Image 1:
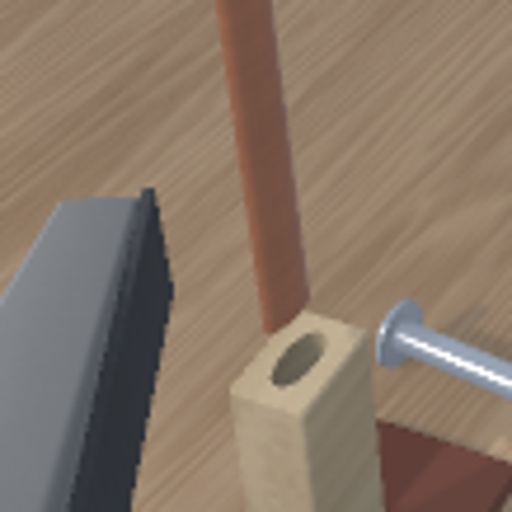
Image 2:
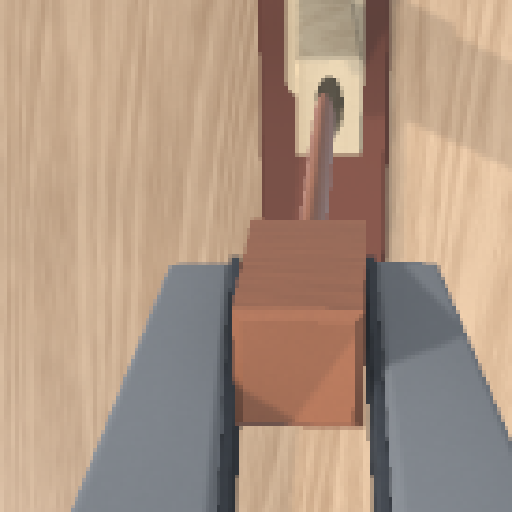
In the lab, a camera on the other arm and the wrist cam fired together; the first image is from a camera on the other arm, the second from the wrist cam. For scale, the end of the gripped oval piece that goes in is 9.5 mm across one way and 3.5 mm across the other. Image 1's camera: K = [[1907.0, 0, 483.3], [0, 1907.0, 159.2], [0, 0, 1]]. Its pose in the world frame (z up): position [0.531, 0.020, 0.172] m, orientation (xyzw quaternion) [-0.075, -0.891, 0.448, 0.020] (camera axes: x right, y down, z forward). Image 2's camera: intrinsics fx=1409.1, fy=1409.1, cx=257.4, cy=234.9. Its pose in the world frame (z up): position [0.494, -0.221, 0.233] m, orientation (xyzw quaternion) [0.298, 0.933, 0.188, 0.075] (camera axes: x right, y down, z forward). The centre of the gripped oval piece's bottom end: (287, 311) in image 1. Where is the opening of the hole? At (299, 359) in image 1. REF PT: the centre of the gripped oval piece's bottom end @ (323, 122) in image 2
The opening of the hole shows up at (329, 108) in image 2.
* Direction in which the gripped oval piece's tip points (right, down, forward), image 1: [0.05, 0.83, 0.55]

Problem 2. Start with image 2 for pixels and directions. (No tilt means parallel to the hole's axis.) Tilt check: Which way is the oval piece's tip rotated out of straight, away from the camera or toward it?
The tip is rotated 3° away from the camera.
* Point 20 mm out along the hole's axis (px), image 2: (331, 149)
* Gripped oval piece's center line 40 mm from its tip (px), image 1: (247, 28)

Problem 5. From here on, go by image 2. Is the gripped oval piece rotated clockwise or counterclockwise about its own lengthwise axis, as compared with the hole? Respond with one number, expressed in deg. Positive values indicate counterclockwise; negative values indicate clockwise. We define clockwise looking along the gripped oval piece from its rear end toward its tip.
0
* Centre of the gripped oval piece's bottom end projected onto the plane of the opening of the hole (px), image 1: (292, 356)

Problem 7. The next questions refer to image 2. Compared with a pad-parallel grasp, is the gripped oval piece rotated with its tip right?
Yes

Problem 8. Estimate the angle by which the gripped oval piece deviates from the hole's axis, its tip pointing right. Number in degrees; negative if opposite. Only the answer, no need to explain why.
2

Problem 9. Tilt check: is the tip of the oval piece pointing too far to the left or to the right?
right
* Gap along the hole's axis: 7.5 mm
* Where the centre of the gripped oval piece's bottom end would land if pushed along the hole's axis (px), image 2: (323, 108)
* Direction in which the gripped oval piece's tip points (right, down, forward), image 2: [0.07, -0.36, 0.93]
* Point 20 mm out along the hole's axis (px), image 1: (284, 234)
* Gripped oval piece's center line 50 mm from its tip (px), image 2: (312, 233)

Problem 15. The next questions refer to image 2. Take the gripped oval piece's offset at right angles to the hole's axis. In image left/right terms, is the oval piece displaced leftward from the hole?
Yes

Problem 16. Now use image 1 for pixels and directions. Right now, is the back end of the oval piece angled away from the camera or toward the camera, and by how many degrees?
Away from the camera, 3 degrees

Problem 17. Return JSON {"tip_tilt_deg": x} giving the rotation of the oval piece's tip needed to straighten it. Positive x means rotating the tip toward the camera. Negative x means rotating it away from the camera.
{"tip_tilt_deg": -3}
